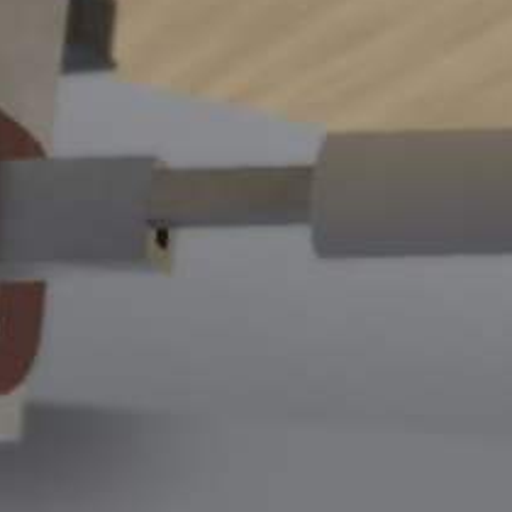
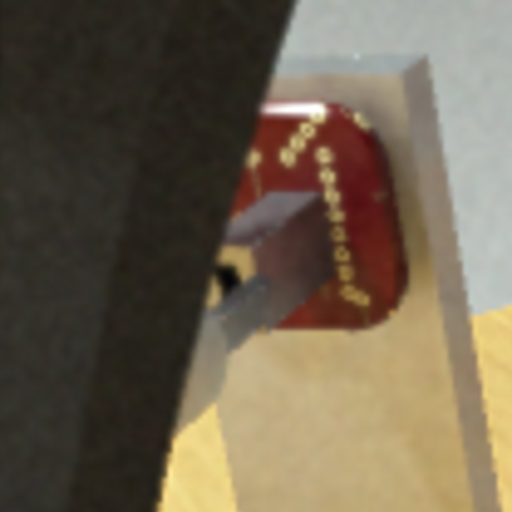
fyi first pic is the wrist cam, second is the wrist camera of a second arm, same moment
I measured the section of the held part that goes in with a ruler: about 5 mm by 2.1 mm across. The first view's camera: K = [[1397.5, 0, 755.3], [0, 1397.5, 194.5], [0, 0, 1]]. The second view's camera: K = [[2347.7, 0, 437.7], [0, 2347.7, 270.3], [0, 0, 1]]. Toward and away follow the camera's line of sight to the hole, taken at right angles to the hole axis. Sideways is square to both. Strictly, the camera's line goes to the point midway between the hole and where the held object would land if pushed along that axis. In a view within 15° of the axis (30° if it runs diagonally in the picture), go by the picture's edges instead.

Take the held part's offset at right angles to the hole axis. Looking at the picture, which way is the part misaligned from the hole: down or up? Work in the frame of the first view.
Up

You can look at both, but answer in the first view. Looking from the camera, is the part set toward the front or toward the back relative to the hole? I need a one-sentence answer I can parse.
It is set toward the front.

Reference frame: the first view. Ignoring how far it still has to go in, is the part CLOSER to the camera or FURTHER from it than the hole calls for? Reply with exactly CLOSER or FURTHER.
CLOSER

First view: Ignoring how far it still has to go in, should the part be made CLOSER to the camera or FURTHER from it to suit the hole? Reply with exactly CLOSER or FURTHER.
FURTHER

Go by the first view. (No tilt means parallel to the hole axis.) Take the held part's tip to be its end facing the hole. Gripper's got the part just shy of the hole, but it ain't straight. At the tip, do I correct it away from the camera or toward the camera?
Toward

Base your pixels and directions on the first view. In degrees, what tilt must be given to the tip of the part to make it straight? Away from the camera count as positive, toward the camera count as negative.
-2°

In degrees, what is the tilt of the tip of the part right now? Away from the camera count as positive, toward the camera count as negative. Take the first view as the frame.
+2°

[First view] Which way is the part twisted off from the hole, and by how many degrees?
Clockwise, 18°
